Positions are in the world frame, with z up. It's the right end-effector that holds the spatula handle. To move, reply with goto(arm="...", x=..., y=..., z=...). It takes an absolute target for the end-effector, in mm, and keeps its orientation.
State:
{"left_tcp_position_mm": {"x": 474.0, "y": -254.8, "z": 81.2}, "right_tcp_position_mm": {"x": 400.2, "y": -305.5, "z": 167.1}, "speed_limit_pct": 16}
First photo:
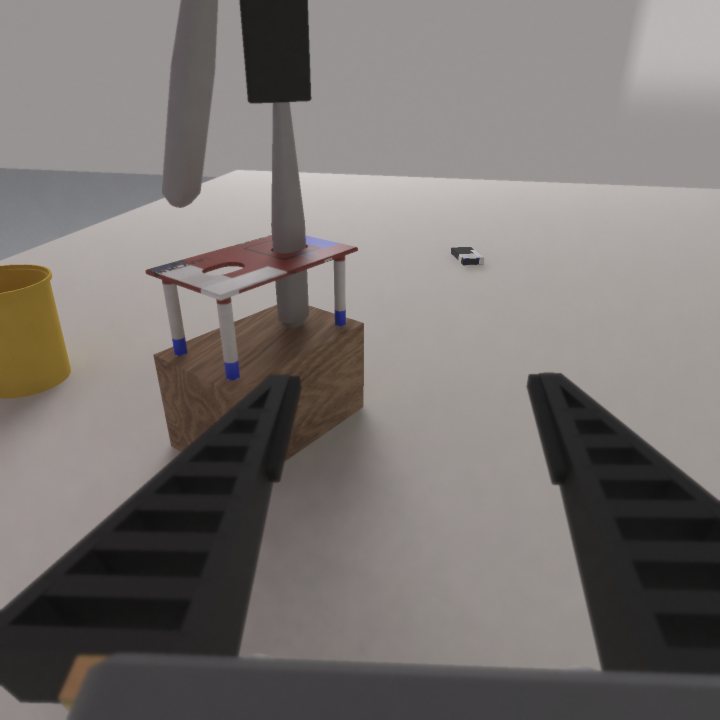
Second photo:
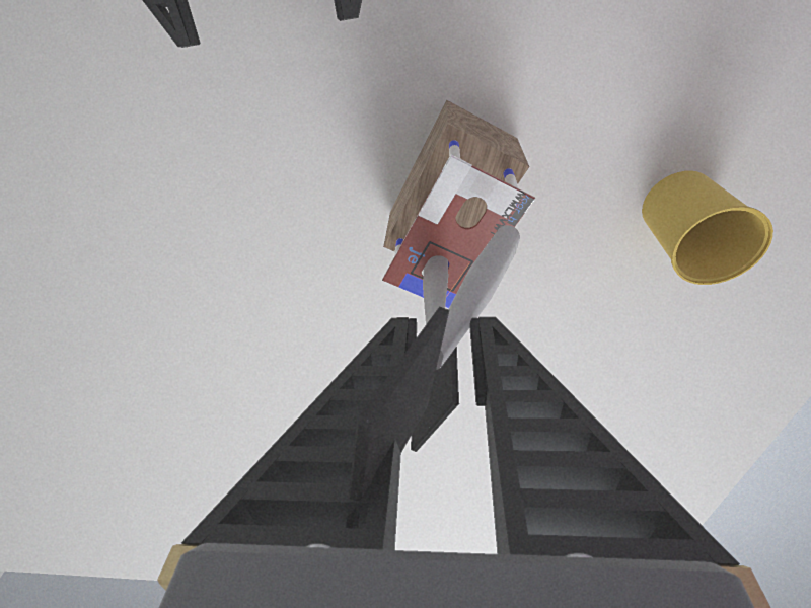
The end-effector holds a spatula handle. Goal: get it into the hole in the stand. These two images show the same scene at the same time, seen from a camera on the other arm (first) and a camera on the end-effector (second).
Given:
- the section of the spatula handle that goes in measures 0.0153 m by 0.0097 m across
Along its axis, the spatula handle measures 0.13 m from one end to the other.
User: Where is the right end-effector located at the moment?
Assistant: {"x": 400.2, "y": -305.5, "z": 167.1}
